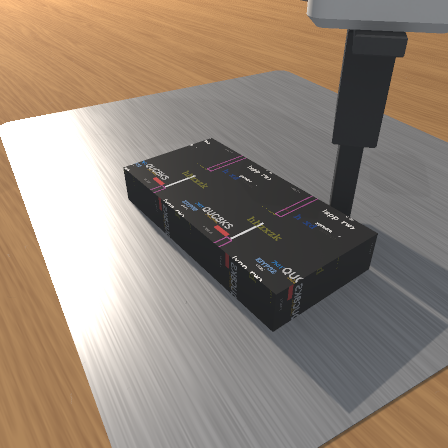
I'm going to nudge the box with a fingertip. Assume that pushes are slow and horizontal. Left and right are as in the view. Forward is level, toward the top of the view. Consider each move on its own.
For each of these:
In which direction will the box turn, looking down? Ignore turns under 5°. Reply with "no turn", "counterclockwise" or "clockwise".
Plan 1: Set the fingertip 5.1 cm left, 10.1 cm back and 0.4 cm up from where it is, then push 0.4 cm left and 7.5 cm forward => counterclockwise
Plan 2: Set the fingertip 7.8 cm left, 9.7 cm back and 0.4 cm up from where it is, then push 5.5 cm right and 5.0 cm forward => counterclockwise
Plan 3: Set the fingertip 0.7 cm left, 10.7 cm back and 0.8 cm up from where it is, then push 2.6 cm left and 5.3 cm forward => no turn
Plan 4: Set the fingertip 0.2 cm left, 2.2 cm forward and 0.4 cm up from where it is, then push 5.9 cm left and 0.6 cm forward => counterclockwise
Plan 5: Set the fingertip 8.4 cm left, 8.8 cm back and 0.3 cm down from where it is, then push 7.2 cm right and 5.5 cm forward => counterclockwise
